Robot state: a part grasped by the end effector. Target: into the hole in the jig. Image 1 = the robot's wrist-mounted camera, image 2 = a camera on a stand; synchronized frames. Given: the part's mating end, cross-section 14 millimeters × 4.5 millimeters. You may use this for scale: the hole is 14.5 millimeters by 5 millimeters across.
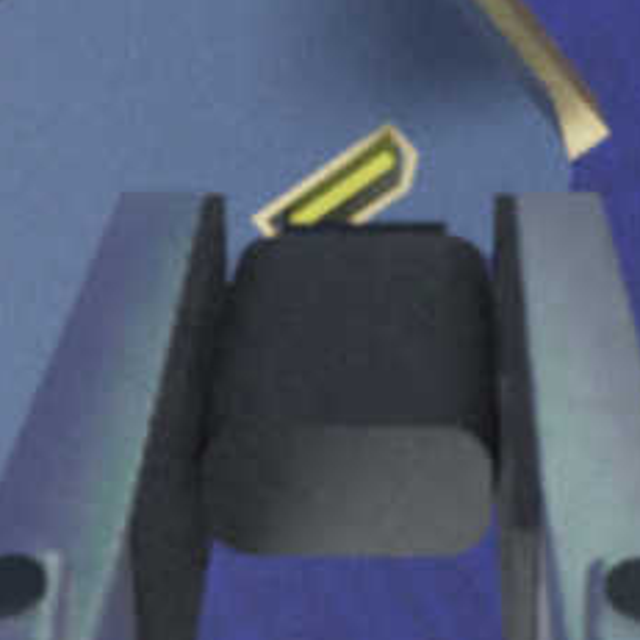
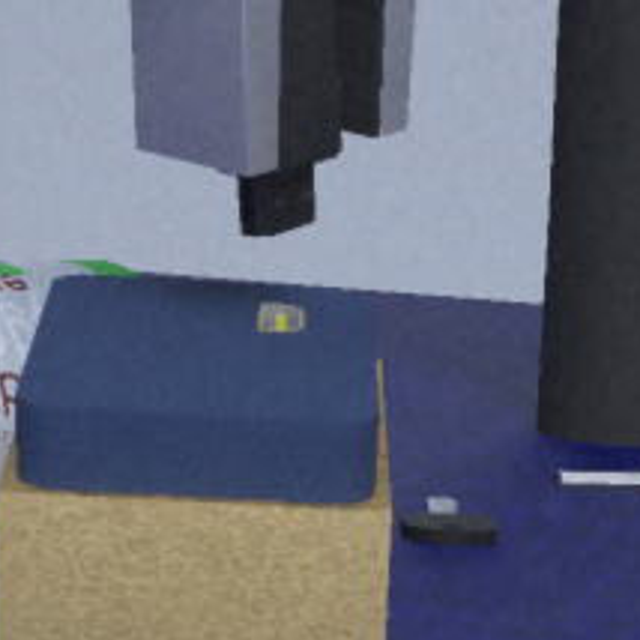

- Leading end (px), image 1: (366, 244)
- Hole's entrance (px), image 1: (342, 195)
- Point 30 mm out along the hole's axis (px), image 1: (346, 374)
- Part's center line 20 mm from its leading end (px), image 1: (357, 354)
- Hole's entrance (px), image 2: (281, 318)
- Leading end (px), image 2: (283, 227)
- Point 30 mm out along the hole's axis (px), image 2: (288, 103)
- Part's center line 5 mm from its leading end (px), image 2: (281, 191)
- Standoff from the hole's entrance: 12.4 mm
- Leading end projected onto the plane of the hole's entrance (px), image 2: (280, 313)
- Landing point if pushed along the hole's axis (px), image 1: (363, 178)
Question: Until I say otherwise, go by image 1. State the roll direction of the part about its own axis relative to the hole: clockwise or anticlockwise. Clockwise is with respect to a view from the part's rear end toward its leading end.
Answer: Clockwise
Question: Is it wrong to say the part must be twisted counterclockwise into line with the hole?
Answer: No
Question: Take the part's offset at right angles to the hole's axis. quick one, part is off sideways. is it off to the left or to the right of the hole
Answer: to the right
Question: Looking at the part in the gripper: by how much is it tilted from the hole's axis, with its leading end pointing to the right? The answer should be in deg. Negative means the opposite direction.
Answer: 3
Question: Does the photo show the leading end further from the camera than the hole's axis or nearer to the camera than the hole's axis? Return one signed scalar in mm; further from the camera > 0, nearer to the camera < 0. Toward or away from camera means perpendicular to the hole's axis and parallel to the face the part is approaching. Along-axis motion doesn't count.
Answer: -1.6
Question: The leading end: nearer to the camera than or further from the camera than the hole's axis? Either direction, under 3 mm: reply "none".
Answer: none
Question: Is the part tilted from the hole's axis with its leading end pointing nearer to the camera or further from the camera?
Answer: Further
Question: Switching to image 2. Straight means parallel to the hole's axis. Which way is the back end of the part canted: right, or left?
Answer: It's canted left.
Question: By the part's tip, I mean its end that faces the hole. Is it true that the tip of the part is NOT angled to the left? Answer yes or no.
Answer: yes
